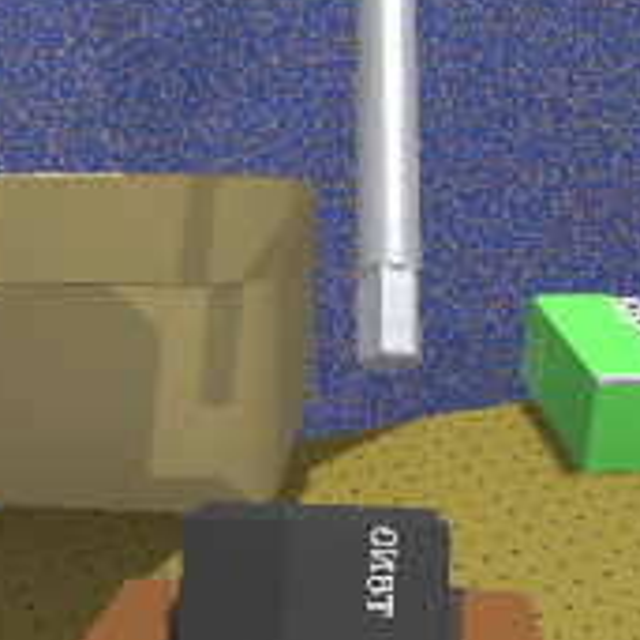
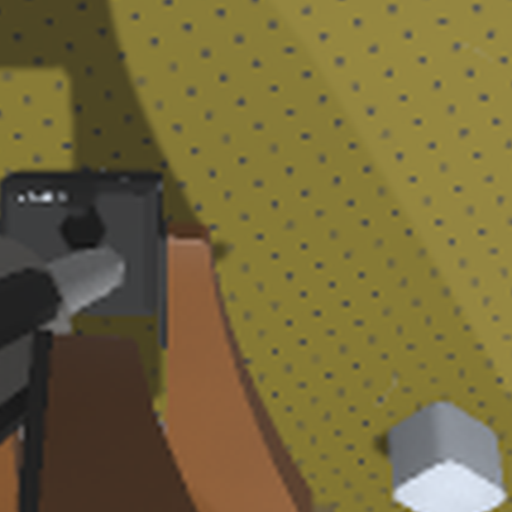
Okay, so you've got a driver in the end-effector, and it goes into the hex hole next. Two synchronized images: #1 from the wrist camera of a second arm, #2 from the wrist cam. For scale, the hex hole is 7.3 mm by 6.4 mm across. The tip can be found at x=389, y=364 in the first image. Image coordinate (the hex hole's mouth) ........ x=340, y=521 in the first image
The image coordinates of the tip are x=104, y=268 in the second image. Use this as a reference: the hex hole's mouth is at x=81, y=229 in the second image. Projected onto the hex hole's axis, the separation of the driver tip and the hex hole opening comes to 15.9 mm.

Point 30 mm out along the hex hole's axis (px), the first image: x=356, y=248
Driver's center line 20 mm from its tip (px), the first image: x=387, y=190
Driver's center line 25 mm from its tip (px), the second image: x=77, y=280
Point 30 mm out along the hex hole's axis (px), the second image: x=64, y=250
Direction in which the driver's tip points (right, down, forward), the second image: [0.13, -0.26, 0.96]
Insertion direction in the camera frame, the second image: [0.06, -0.32, 0.94]
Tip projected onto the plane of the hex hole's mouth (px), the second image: x=110, y=255
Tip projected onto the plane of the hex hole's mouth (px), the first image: x=381, y=517

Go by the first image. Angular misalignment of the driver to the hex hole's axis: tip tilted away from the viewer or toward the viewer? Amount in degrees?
Toward, 4 deg

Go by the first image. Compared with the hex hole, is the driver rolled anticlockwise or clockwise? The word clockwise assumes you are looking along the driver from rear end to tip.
Anticlockwise

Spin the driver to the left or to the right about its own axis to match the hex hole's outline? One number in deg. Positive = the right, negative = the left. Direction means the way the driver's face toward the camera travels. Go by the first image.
-20

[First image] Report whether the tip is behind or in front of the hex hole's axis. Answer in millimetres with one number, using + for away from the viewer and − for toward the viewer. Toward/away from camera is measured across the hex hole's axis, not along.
-4.5

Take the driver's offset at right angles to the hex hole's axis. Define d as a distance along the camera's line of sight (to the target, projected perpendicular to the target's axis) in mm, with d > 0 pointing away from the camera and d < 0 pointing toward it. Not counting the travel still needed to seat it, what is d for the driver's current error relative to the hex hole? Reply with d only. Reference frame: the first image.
-4.5

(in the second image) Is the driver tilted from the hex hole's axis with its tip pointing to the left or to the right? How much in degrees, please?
Right, 4 deg

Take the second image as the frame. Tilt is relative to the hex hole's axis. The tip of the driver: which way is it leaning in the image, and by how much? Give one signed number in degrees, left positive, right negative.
-4°
